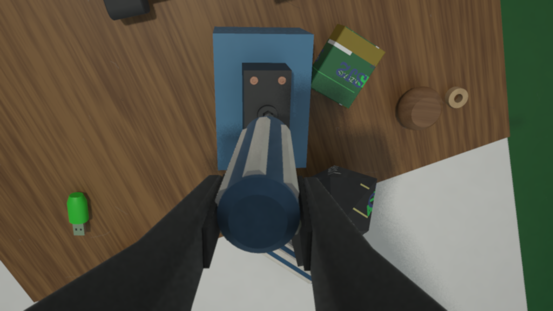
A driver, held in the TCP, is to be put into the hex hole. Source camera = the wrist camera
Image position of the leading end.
(268, 118)

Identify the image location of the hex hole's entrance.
(267, 116)

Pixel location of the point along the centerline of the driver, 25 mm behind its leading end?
(267, 128)

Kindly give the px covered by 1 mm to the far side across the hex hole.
1.7

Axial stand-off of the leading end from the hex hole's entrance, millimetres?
16.9 mm

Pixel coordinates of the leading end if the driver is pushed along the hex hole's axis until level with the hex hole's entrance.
(265, 109)

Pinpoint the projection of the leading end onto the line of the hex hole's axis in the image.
(271, 125)

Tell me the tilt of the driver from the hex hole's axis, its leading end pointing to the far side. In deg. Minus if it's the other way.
8

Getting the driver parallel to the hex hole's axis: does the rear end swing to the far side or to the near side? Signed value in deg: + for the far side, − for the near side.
8

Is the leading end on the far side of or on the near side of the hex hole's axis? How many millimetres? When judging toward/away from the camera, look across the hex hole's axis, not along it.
4.3 mm to the near side

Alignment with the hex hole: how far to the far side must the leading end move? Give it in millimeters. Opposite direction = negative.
4.3

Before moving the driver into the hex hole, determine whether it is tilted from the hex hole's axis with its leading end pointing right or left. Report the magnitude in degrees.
5° right

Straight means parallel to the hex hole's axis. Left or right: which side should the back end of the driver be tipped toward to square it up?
Right
